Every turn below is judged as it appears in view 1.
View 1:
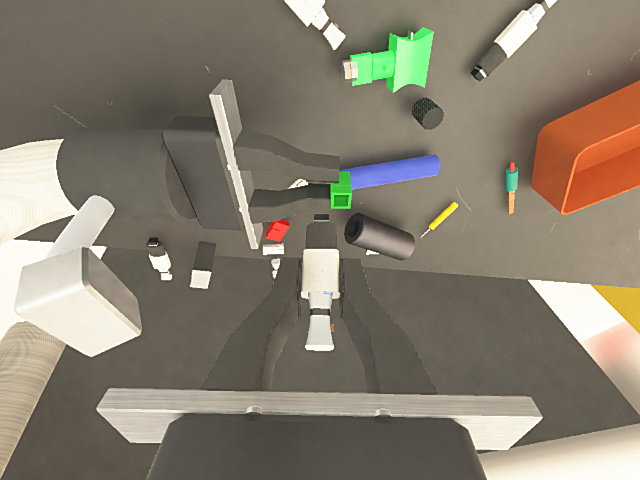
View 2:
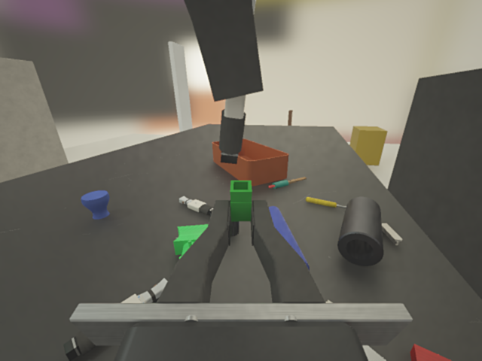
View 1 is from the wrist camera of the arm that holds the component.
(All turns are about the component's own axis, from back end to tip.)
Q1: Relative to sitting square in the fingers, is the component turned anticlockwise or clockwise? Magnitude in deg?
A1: 1° anticlockwise
